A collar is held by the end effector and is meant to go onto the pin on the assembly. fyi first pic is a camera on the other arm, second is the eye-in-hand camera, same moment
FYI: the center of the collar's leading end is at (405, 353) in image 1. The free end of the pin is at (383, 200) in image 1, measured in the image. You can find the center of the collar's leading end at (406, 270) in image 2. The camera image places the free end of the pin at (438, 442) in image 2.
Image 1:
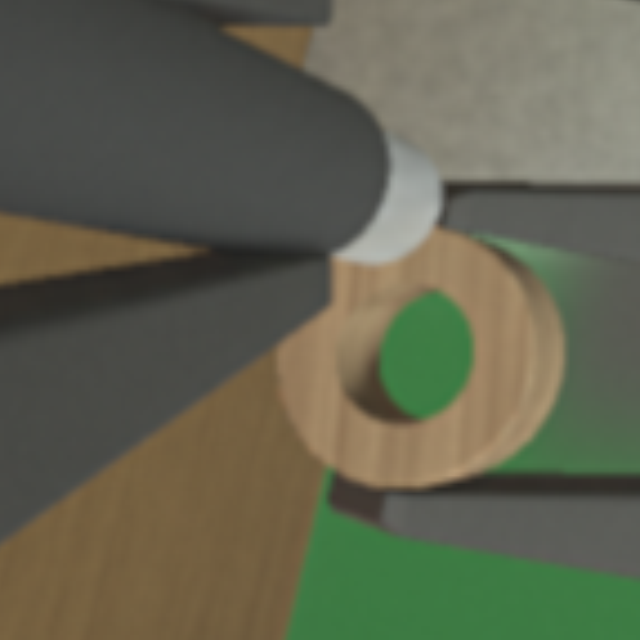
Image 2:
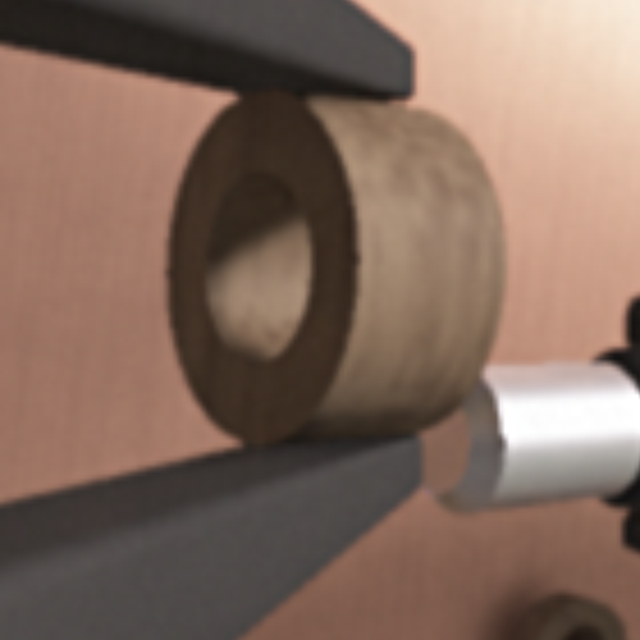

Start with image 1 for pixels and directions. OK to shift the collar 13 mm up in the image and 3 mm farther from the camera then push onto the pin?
Yes. It's already straight, so go ahead.
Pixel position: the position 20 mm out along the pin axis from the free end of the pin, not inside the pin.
(451, 223)
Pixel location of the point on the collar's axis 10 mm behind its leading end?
(439, 355)
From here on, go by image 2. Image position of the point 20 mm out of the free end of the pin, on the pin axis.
(180, 462)
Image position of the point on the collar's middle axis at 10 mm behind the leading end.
(277, 267)
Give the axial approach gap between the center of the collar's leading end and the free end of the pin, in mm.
5
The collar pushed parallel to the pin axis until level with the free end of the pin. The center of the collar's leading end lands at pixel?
(467, 272)
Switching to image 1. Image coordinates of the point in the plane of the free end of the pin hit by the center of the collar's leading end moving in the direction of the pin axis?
(384, 352)
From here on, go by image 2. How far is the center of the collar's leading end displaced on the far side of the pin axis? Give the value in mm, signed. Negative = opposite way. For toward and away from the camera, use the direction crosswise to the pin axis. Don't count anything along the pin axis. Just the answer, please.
-4
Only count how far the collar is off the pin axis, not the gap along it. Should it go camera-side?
No.
